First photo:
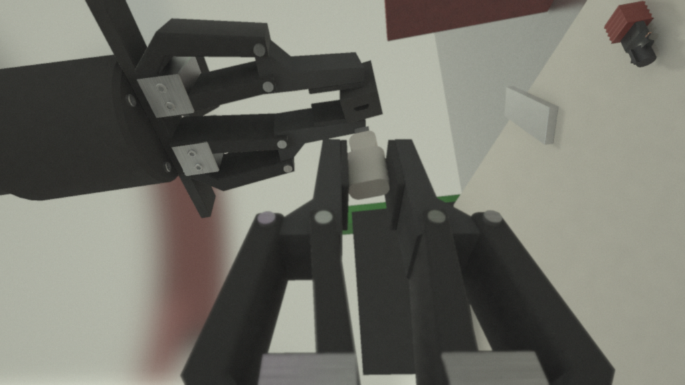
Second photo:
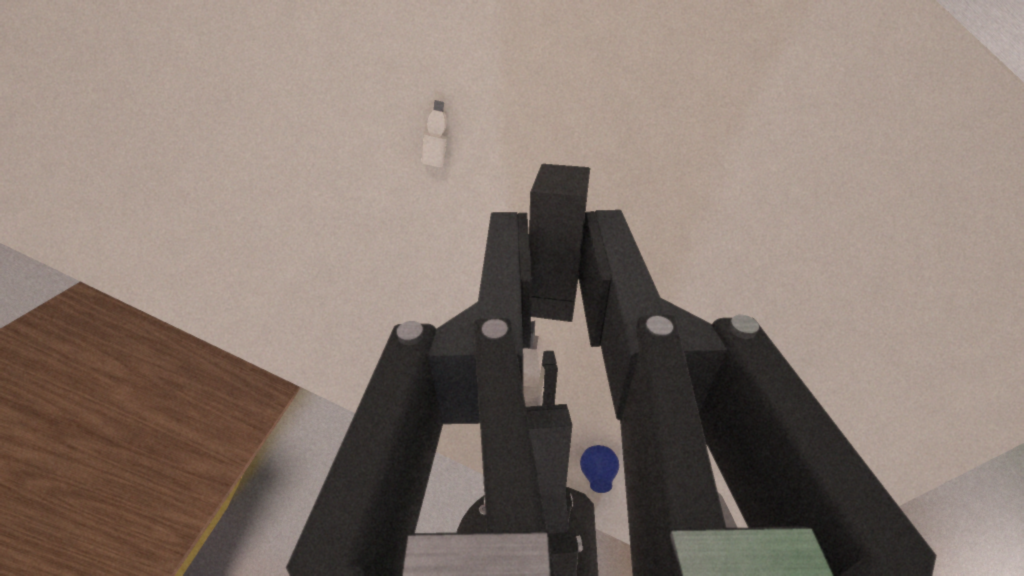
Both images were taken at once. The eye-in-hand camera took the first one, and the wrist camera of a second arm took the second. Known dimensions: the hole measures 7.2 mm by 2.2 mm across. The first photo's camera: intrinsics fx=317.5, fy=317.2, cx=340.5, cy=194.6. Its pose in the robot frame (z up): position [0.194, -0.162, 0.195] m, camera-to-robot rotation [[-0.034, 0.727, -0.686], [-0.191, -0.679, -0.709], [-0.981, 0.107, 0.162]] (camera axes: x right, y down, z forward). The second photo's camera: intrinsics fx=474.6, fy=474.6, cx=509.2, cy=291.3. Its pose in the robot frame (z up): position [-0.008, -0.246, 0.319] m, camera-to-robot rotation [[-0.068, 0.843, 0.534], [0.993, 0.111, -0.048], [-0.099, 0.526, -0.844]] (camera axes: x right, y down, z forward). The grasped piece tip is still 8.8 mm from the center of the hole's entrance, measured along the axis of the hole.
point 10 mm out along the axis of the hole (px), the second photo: (550, 328)
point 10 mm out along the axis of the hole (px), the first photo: (363, 118)
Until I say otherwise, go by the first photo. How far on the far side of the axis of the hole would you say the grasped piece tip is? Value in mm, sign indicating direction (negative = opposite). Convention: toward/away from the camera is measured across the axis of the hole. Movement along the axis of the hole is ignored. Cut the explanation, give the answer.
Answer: 5.6
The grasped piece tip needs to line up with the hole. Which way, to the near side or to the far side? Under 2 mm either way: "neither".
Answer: near side
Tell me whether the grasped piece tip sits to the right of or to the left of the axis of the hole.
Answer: left
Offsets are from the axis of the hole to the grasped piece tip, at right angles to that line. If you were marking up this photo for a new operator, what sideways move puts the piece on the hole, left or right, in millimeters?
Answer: Right, 1.0 mm
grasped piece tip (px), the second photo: (531, 326)
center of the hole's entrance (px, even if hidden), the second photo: (552, 301)
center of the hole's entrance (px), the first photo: (361, 107)
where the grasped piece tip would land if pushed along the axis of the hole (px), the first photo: (360, 119)
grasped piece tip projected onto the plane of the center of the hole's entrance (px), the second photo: (533, 302)
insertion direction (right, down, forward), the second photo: [0.01, -0.82, -0.58]
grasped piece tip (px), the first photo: (361, 128)
